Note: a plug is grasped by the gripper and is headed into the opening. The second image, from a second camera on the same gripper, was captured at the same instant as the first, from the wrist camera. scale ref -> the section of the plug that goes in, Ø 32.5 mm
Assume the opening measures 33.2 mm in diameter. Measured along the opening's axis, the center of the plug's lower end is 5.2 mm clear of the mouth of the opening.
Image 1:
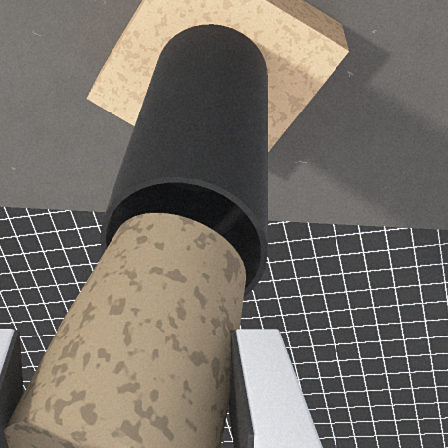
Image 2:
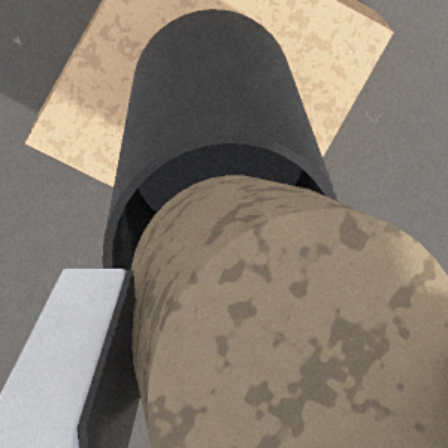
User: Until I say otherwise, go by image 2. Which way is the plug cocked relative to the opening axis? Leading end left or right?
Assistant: Left
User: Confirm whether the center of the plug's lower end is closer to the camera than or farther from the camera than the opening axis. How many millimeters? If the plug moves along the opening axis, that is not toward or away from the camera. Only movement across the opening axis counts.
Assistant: 1 mm farther
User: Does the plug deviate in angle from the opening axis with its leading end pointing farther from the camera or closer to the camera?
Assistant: Farther
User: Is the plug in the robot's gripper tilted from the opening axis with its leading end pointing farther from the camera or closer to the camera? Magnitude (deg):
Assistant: 11° farther
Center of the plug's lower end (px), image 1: x=178, y=261
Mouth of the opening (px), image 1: x=181, y=248
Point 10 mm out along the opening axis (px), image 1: x=176, y=281
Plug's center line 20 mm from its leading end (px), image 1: x=148, y=347
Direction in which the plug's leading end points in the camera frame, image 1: [0.32, -0.58, 0.75]
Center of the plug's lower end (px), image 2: x=229, y=276
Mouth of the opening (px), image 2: x=226, y=253
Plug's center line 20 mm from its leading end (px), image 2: x=262, y=316
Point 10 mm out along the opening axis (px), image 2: x=229, y=286
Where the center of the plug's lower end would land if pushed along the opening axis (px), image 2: x=227, y=260
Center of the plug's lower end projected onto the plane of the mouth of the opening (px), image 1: x=181, y=244
